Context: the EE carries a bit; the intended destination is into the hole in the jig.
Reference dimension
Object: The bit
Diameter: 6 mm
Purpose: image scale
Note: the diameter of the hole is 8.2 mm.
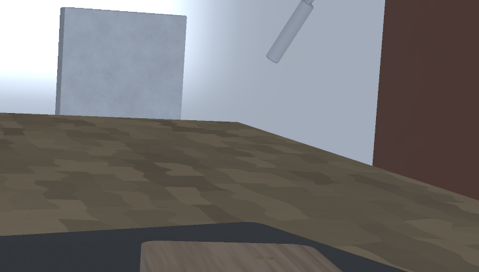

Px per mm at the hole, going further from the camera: 0.5
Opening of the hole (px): (264, 257)
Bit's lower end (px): (271, 60)
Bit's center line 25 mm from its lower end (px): (304, 8)
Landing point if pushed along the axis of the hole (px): (257, 259)
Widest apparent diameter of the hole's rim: 19 px
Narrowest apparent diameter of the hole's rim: 4 px
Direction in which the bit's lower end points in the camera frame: [-0.53, 0.82, 0.22]
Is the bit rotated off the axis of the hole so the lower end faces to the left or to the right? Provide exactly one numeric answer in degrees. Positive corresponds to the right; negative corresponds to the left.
-28.6
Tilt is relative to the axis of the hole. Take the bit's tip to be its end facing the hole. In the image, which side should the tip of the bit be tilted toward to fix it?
Right
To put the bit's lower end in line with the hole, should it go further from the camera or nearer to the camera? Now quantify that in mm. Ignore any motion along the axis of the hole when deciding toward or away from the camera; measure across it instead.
Further, 4 mm
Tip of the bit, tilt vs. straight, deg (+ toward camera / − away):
-9.0°
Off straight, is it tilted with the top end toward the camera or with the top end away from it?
Top toward
